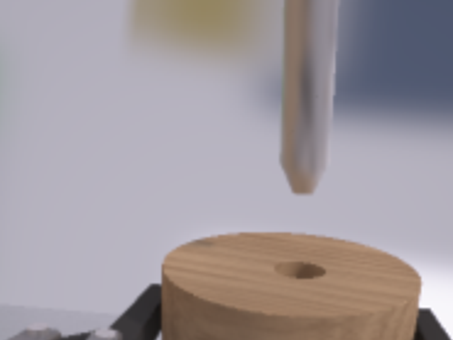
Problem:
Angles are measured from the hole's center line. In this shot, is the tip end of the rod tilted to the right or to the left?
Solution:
It's tilted to the right.
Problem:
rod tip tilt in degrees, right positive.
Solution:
3
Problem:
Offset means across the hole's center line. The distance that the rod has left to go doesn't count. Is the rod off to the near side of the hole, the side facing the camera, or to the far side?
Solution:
far
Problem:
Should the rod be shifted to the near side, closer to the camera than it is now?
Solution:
Yes
